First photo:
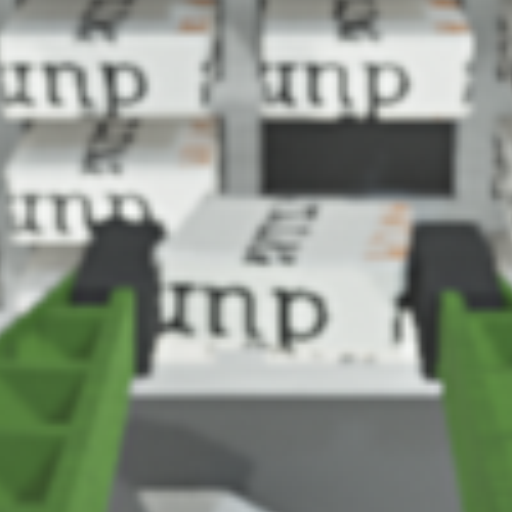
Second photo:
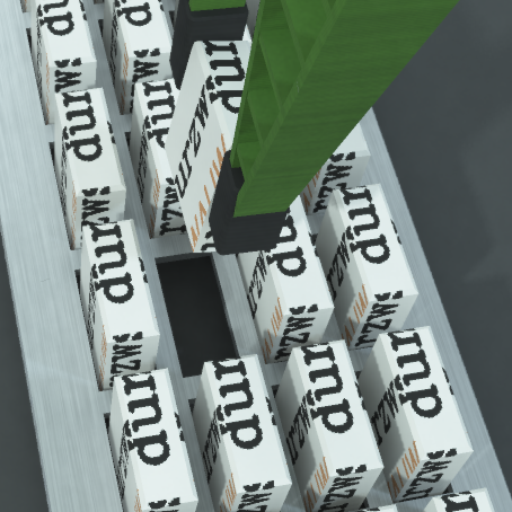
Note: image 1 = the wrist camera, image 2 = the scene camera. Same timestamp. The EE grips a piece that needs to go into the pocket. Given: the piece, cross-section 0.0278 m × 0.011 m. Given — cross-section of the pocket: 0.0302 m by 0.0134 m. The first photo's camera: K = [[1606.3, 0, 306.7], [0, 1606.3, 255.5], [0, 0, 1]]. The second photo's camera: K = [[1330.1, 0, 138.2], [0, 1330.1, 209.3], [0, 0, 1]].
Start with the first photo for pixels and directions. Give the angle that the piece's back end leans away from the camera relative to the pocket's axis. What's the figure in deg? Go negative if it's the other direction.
-8

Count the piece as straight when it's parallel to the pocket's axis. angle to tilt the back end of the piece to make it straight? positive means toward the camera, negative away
-8°

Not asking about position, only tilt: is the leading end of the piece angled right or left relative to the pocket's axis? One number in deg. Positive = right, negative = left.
6

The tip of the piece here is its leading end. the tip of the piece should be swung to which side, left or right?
left
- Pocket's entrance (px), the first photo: (358, 157)
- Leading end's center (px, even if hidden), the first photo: (306, 241)
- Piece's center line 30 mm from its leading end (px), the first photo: (279, 300)
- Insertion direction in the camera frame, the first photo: [-0.01, -0.37, 0.93]
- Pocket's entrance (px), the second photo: (197, 311)
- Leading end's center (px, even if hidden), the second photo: (203, 199)
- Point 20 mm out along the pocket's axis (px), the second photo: (206, 268)
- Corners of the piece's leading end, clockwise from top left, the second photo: (168, 152), (209, 151), (239, 249), (195, 251)
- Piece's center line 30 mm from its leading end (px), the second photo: (236, 98)
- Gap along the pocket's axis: 0.0345 m
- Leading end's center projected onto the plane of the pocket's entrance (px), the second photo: (188, 280)
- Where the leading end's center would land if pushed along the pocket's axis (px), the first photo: (304, 159)

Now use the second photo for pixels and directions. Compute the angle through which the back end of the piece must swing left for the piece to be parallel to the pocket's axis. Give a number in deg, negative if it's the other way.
5
